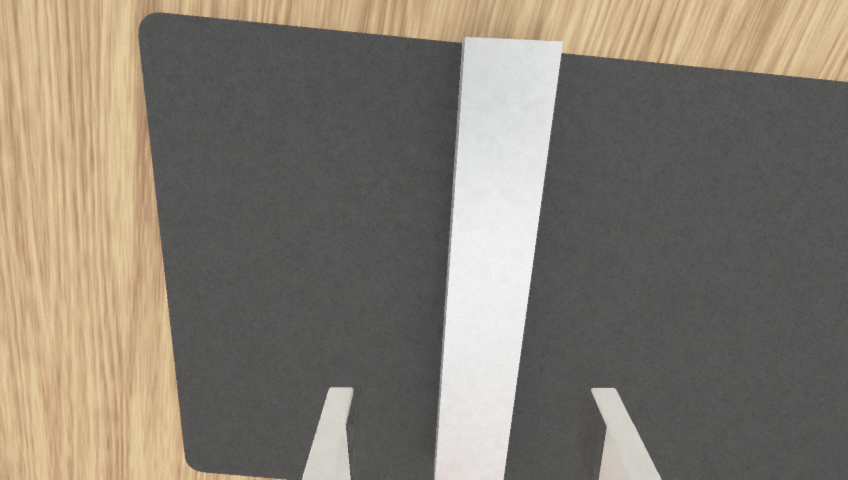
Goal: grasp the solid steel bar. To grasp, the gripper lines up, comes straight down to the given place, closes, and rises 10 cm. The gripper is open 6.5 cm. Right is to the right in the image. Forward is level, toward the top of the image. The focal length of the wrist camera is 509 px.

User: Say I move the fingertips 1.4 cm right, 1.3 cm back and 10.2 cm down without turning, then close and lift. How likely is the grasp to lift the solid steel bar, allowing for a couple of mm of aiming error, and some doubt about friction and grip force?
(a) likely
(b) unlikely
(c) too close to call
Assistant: c

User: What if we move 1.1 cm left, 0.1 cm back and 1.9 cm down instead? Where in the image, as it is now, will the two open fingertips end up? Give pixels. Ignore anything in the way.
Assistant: (339, 376) and (532, 377)

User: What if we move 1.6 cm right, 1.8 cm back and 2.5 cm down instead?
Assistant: (419, 405) and (601, 406)
